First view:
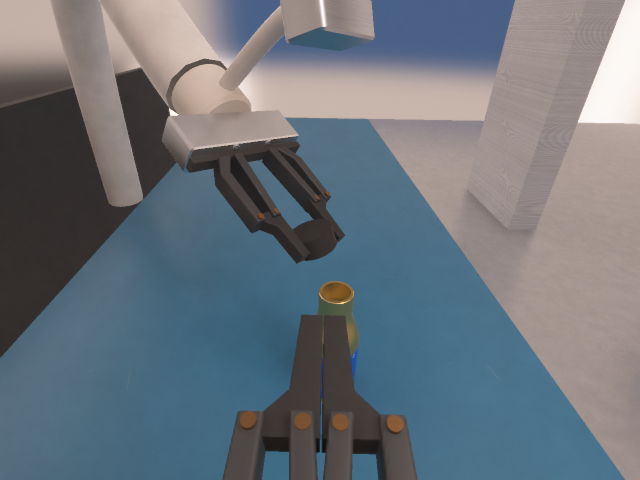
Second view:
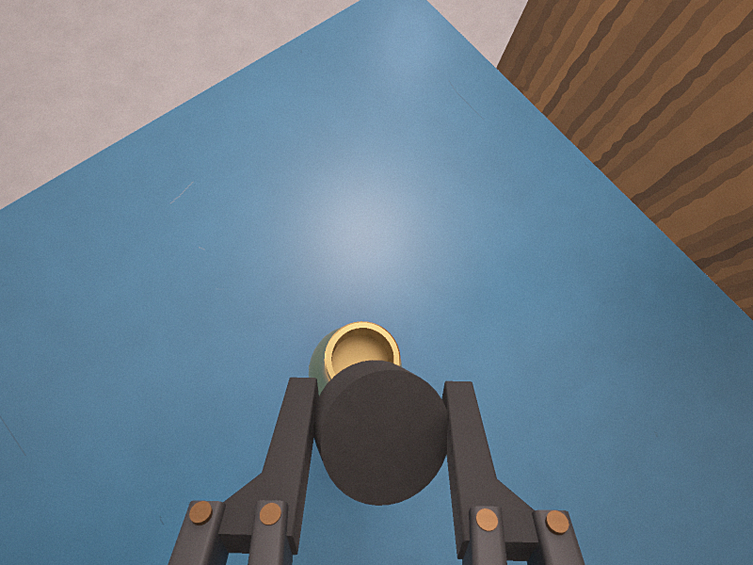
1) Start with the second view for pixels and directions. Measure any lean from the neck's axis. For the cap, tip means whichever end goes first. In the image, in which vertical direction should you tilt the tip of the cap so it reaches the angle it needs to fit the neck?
Down
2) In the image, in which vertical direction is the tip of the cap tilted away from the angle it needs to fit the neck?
Up
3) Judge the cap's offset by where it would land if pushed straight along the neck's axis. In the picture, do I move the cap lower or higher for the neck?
Move it higher in the picture.
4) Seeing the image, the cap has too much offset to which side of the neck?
The right
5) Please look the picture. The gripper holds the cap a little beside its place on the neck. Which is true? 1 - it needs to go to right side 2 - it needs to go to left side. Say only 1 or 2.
2
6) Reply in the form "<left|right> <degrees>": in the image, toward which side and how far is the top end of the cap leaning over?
right 10
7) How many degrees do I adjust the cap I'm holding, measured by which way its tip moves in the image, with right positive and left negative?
10°
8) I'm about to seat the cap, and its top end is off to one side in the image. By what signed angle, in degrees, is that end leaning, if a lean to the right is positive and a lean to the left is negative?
10°
